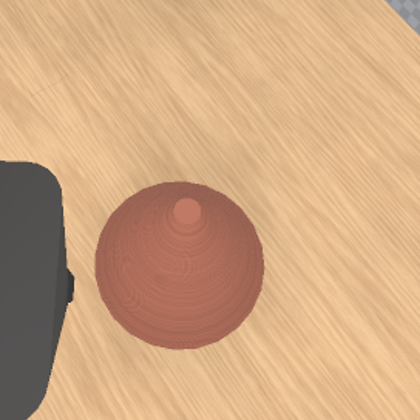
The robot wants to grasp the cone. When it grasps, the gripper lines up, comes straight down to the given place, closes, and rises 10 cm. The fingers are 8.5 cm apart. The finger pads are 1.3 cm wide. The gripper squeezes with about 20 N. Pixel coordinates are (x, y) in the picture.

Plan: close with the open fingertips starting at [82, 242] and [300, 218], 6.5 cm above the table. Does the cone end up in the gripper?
Yes
